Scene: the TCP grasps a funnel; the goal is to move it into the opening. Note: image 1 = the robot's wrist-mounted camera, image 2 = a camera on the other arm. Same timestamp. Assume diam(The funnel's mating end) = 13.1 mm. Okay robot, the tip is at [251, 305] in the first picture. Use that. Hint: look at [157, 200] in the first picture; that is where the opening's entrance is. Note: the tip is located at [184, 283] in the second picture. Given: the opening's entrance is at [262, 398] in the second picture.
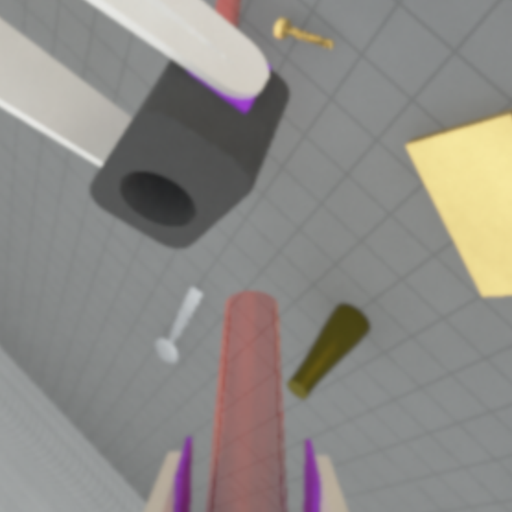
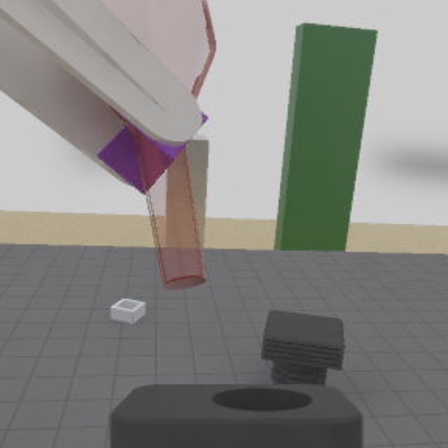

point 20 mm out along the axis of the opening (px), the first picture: [121, 268]
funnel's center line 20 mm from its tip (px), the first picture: [249, 400]
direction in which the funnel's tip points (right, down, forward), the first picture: [0.02, -0.74, 0.68]
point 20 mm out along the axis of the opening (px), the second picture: [262, 292]
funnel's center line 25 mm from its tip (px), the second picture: [168, 188]
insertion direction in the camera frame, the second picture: [-0.01, 1.00, -0.04]
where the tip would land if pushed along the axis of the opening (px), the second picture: [184, 375]
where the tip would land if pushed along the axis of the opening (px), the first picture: [280, 224]

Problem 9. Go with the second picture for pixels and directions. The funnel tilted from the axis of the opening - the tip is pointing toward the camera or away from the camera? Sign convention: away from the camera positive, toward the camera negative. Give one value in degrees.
-12

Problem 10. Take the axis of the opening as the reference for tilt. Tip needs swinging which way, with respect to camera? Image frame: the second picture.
Away from the camera.

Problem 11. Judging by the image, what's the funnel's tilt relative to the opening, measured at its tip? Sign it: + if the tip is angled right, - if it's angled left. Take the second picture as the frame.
11°

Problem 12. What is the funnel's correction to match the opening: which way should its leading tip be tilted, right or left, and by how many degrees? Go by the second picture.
Left, 11 degrees

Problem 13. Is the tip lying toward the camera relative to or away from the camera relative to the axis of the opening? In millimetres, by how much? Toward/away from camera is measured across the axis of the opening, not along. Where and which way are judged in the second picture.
25 mm away

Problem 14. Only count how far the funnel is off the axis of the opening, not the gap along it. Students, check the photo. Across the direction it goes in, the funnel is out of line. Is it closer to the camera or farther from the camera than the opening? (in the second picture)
Farther
